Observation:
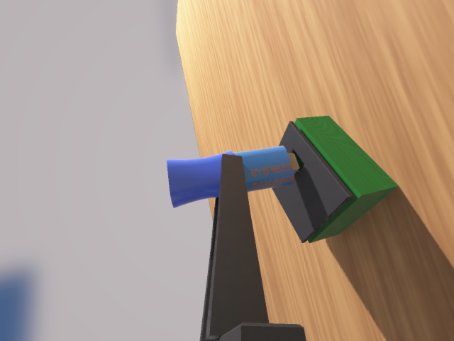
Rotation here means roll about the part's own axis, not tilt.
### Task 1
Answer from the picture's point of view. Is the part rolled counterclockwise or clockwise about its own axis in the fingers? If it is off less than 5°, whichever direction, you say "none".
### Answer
Clockwise
